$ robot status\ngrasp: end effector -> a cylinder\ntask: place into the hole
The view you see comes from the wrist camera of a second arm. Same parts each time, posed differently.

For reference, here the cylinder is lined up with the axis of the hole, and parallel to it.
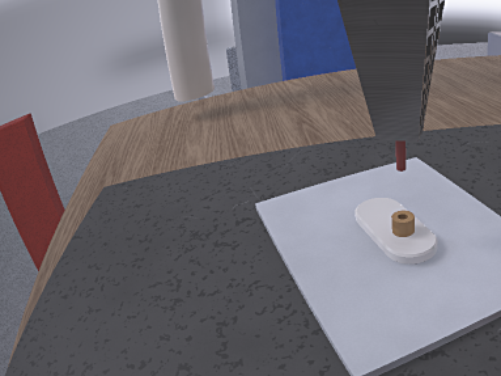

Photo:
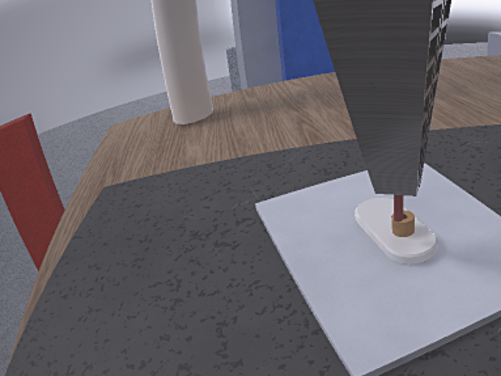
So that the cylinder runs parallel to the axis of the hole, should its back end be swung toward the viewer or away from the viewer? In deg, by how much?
2.2 degrees away

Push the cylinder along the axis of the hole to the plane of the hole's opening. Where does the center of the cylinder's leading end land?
x=398, y=227

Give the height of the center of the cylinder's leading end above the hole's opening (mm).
4.1
